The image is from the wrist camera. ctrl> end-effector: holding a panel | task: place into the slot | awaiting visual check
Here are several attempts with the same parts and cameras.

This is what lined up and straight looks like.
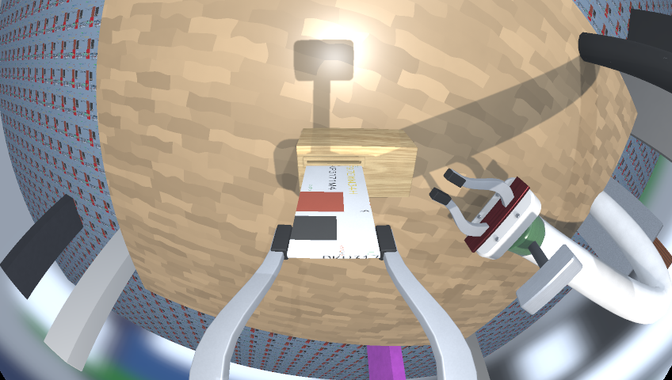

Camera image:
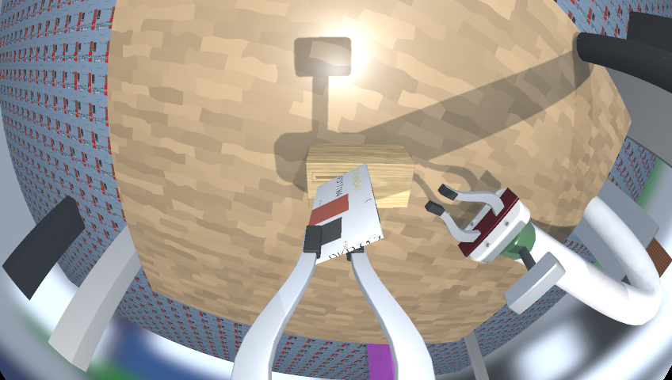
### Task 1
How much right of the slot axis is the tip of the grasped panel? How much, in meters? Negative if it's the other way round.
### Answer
0.002

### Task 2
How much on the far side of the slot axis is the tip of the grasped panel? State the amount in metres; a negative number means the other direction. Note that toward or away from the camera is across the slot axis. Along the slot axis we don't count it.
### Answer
-0.014

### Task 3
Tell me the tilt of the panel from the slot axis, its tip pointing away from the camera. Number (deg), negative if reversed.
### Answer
6

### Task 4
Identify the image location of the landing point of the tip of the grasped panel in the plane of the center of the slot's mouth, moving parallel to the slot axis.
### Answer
x=341, y=163

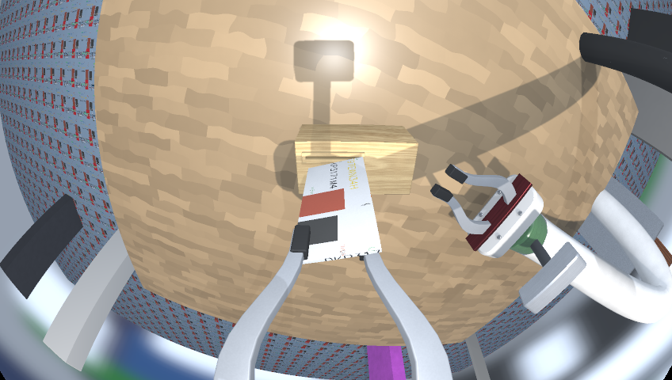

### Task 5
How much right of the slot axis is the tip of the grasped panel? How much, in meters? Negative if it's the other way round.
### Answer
0.002

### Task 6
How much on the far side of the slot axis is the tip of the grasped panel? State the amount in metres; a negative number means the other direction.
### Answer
0.002

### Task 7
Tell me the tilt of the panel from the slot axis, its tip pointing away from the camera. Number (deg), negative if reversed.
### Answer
-2

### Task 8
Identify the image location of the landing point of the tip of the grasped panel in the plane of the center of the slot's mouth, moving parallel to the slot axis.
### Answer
x=335, y=159

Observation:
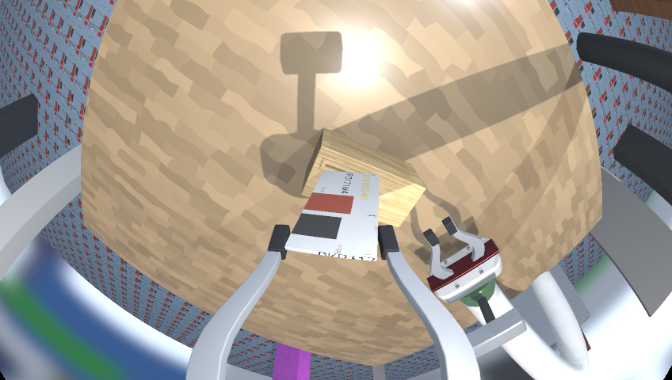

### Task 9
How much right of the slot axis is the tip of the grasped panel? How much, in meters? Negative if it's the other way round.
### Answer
0.001

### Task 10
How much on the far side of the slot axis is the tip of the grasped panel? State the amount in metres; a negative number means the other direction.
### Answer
-0.003

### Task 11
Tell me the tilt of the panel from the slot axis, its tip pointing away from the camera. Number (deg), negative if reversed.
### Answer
5

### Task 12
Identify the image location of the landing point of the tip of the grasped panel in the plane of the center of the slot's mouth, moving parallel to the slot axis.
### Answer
x=350, y=170

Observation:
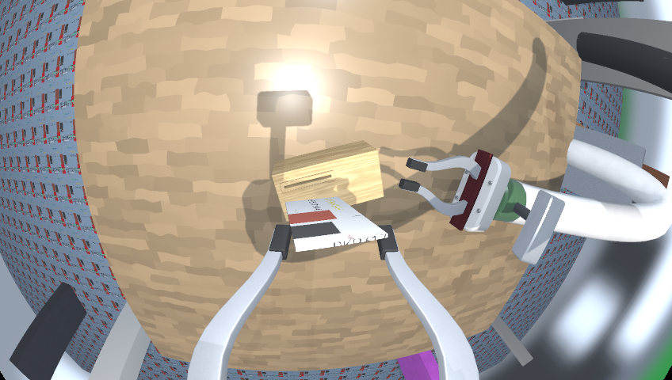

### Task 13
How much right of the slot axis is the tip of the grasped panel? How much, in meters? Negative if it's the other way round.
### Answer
0.001

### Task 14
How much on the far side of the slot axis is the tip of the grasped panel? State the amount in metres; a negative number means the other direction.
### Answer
0.007

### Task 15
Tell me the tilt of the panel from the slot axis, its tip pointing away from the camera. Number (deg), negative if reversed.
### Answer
11

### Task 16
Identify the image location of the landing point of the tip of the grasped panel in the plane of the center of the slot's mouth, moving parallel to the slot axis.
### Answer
x=309, y=188

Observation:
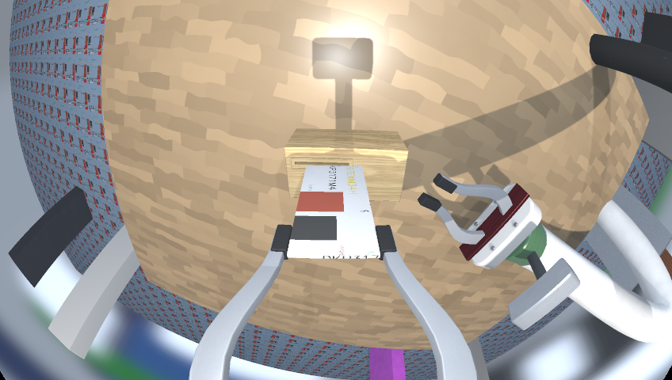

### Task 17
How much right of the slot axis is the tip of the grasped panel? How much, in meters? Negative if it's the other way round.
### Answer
0.011

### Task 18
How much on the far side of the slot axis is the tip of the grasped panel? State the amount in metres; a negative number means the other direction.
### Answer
-0.003

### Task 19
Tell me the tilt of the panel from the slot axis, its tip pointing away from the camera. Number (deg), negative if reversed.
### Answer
1

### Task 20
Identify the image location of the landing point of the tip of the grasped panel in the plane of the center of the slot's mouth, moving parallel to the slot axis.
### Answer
x=334, y=163

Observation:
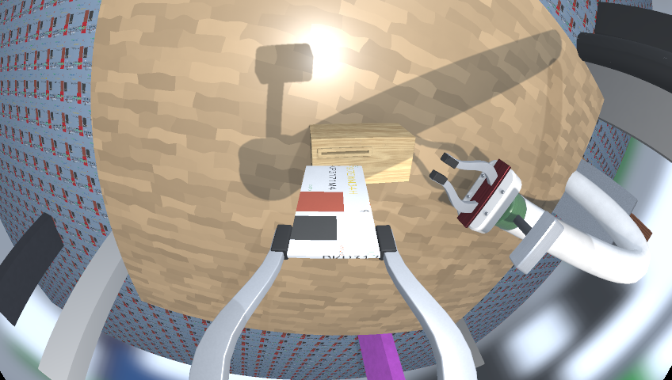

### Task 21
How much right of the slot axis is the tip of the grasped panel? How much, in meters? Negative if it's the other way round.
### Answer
-0.013

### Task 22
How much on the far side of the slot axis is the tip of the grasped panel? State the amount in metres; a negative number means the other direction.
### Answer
-0.007

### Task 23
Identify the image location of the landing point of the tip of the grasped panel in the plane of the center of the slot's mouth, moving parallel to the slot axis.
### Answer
x=329, y=151

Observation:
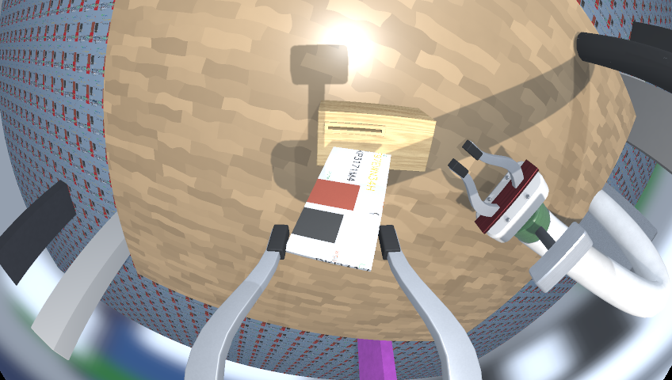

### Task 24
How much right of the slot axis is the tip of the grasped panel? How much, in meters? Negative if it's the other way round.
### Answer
0.001

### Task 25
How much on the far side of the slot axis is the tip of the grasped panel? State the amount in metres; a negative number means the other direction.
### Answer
0.011

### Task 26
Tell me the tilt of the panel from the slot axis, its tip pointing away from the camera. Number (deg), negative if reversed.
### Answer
-7

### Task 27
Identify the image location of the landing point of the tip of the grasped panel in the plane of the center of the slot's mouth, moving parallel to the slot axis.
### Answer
x=359, y=140
